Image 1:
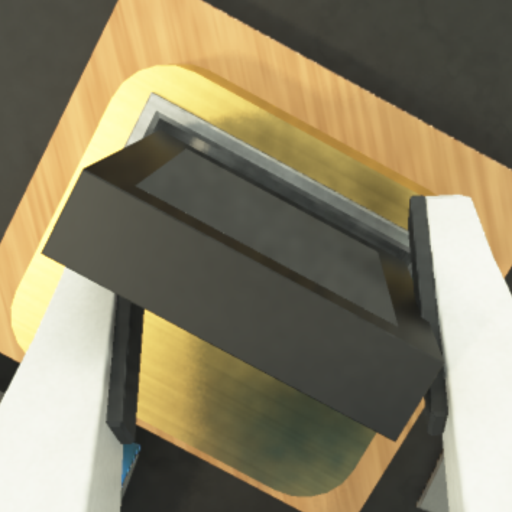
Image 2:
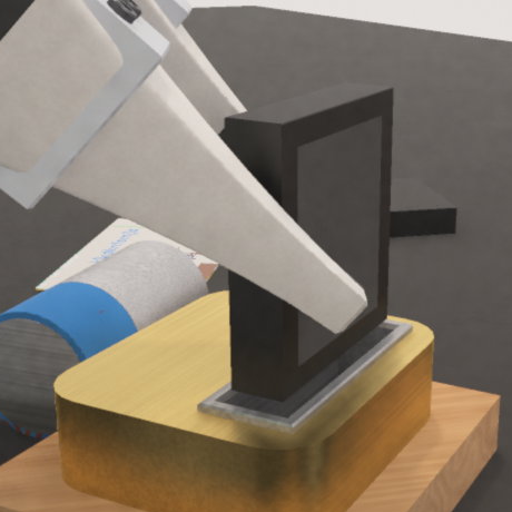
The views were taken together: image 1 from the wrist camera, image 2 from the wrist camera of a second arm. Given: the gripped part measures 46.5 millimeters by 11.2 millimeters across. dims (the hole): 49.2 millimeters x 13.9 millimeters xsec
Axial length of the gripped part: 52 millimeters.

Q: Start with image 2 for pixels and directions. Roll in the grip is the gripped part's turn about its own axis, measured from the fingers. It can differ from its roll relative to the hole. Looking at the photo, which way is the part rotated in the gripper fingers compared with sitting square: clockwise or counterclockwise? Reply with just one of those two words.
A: clockwise

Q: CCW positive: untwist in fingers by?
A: +32°
